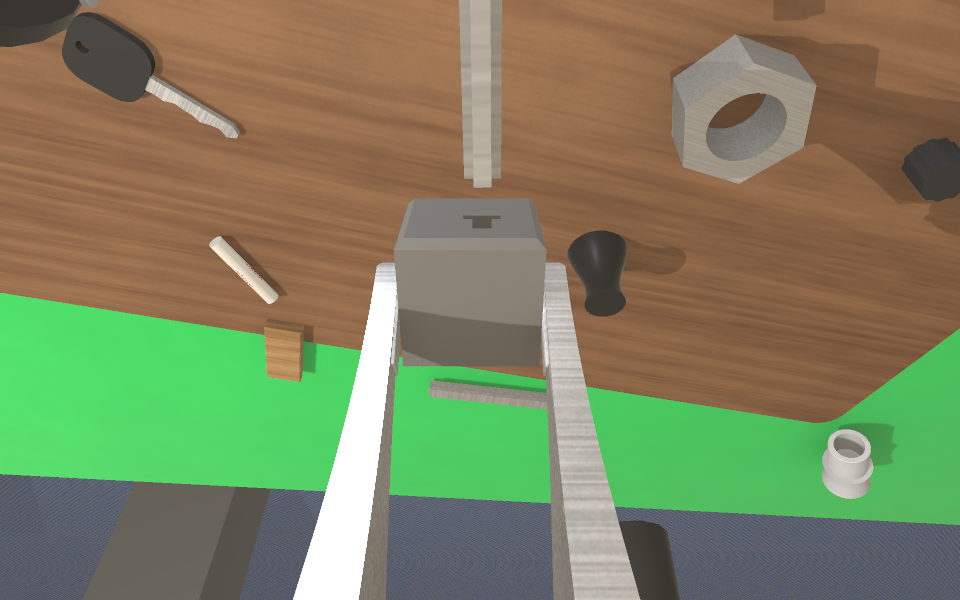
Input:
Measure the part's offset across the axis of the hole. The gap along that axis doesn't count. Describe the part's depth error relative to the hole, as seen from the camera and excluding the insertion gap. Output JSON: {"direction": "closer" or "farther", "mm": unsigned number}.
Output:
{"direction": "closer", "mm": 2.7}
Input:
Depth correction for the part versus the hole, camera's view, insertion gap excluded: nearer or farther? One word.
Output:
farther
